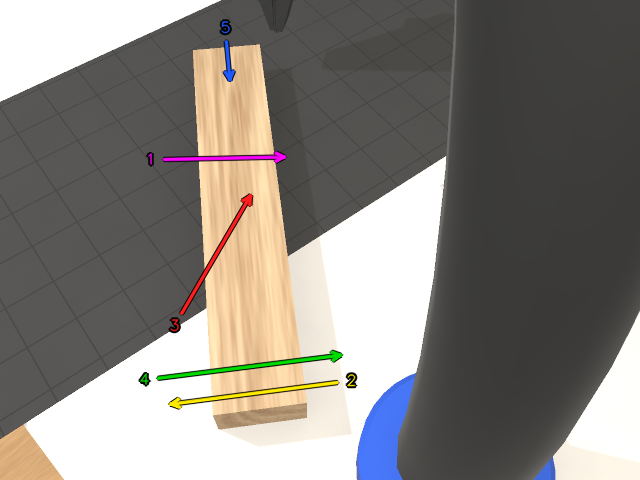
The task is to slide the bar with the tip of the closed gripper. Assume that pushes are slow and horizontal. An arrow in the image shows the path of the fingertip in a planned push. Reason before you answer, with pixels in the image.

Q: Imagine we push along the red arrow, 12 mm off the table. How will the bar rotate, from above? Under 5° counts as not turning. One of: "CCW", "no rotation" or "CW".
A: Center of mass: (242, 209)
Path: (181, 313) to (250, 195)
The line of the push goes through the center of mass.
The fingertip meets that side 59° from head-on, so it slides along it, and the force ends up right of the center of mass.
That turns it counterclockwise.
Answer: CCW
